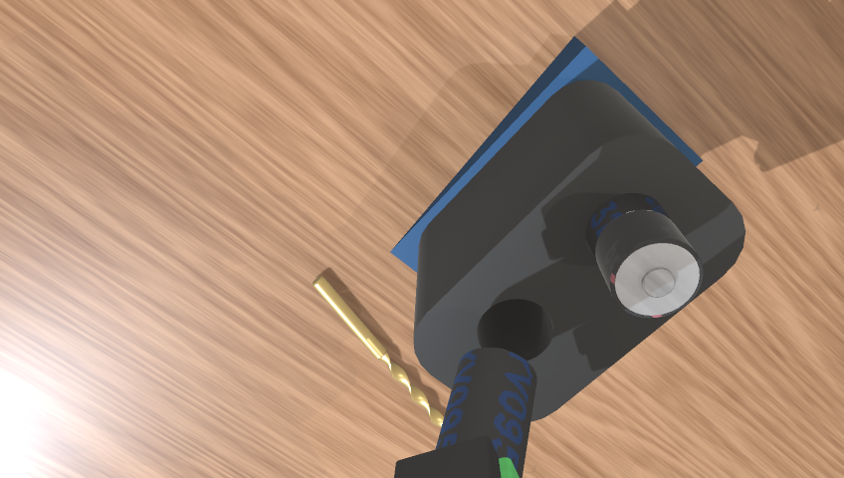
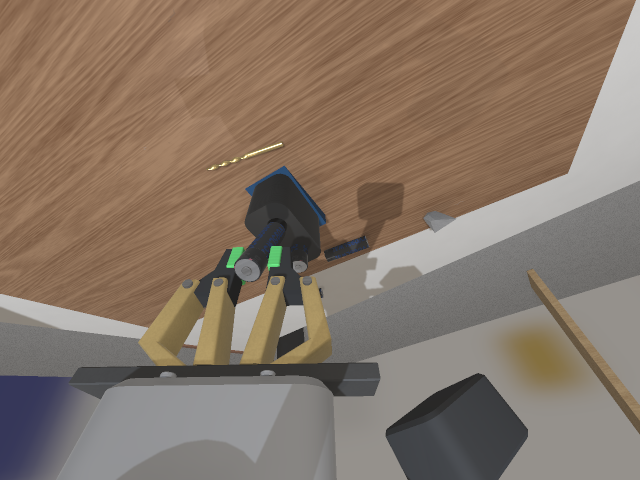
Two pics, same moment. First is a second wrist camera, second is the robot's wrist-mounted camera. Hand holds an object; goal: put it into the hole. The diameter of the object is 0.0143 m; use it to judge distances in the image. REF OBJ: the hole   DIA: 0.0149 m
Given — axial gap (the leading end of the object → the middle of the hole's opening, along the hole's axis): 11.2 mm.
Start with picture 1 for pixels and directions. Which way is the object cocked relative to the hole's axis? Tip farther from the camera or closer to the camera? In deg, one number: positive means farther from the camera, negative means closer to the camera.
-12

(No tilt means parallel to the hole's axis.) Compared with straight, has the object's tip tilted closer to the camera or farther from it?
Closer to the camera.

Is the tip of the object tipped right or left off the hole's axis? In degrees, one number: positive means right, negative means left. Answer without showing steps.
16

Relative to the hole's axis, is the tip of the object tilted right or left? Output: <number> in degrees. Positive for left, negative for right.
-16
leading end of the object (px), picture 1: [497, 372]
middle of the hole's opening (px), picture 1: [515, 331]
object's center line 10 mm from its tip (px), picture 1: [487, 418]
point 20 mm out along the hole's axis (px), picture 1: [527, 399]
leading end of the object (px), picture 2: [275, 231]
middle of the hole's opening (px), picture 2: [277, 226]
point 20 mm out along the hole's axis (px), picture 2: [274, 245]
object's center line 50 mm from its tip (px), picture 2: [247, 270]
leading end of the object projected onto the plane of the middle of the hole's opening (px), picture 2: [276, 221]
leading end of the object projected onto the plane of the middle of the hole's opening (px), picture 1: [492, 336]
